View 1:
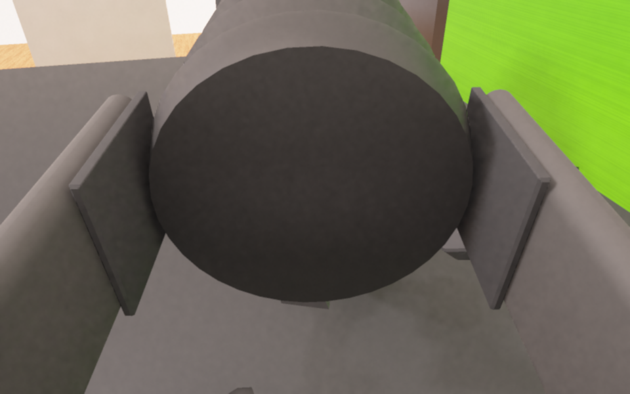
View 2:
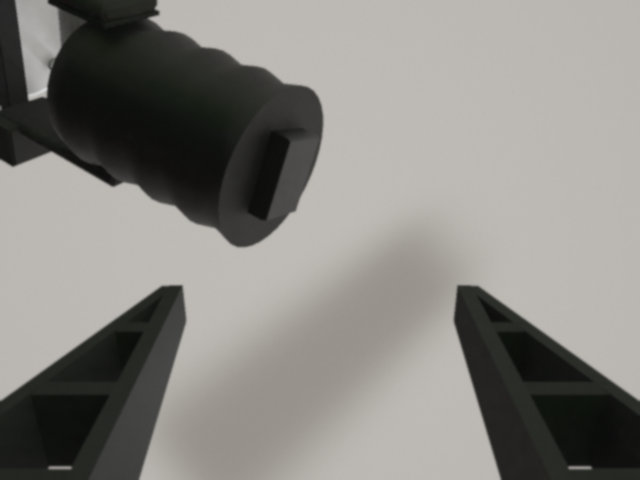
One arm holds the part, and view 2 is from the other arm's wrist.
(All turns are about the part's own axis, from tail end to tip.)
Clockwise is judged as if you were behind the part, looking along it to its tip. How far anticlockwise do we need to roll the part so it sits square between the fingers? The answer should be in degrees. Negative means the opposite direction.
-17
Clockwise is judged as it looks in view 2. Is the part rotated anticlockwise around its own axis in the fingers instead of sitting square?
no
